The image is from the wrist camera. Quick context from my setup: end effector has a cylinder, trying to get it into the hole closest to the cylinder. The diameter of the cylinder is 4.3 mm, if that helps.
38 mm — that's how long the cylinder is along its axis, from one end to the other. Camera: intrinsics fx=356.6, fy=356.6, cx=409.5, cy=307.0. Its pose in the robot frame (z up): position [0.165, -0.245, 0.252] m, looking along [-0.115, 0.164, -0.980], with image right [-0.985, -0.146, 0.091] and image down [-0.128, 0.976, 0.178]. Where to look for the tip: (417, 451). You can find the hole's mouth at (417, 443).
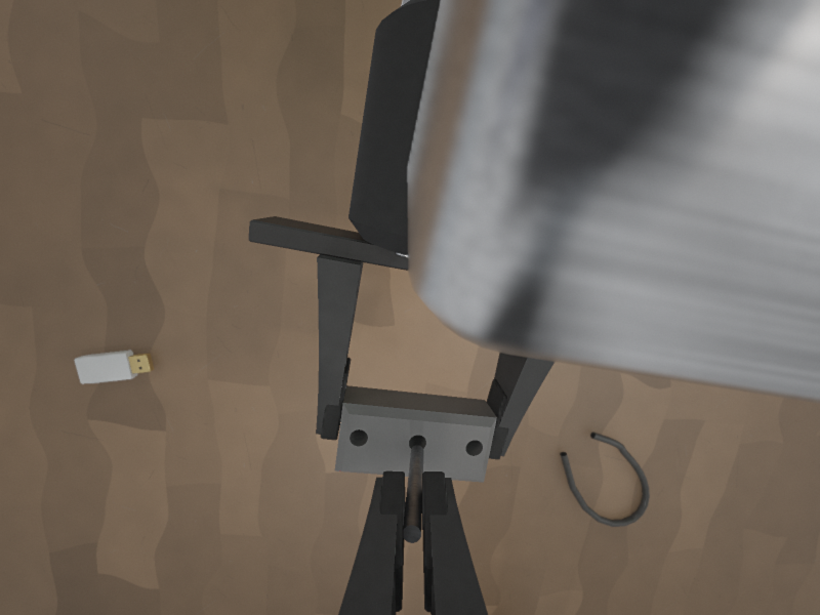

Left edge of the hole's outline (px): (408, 444)
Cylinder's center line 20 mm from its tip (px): (415, 487)
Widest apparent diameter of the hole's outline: 18 px
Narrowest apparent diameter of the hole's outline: 16 px
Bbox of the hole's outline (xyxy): [408, 434, 426, 451]
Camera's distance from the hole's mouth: 12.7 cm
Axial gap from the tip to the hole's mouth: 1.5 mm
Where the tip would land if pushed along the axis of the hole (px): (416, 448)
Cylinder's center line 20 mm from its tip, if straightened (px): (425, 493)
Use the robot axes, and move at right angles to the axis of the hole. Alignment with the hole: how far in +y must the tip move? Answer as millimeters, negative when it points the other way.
-2.1
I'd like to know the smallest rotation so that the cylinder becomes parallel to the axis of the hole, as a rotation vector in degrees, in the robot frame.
[-4, -9, 0]
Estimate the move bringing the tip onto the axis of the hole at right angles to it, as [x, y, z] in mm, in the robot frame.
[0.1, -2.1, 0.0]
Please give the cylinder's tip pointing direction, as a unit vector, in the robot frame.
[-0.16, 0.07, -0.99]
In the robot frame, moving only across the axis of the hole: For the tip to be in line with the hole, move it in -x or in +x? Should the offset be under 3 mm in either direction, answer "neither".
neither
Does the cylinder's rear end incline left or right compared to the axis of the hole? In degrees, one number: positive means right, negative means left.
-7
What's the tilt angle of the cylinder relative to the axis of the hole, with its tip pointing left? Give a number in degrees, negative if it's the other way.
-7
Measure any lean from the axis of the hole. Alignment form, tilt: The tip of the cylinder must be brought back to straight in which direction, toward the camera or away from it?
The tip must be brought back 7° toward the camera.
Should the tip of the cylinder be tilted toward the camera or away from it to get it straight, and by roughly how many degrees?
Toward the camera, 7°
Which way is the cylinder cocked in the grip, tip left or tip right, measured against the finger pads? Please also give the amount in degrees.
2 degrees right
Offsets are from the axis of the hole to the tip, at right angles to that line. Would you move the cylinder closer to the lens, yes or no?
Yes
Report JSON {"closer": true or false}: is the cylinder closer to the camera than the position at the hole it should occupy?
{"closer": false}
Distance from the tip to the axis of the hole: 2.1 mm
